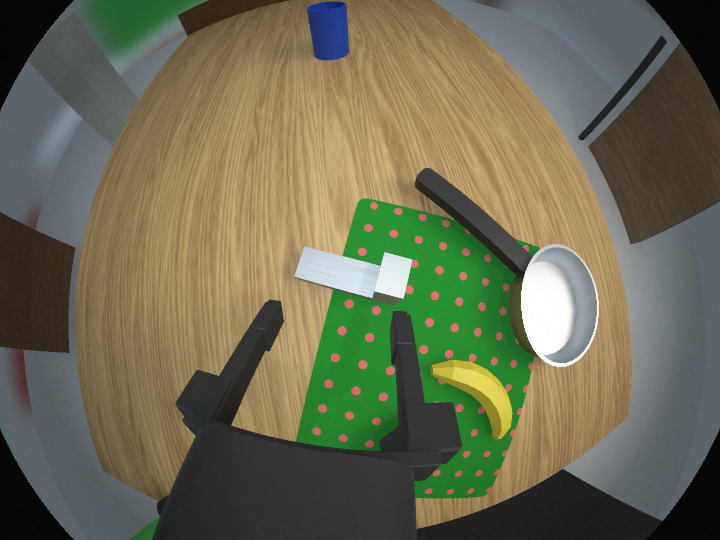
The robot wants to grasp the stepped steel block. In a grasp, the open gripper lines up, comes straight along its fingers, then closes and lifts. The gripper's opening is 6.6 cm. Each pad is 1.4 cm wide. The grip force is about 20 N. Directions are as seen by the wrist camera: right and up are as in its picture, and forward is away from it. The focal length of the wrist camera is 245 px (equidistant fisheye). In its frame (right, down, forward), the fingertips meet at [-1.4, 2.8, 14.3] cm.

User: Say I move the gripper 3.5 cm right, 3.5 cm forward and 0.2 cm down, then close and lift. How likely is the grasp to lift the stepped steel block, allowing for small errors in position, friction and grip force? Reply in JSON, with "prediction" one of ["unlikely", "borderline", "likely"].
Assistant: {"prediction": "unlikely"}

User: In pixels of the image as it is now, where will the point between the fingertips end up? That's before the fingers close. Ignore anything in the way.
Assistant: [388, 310]
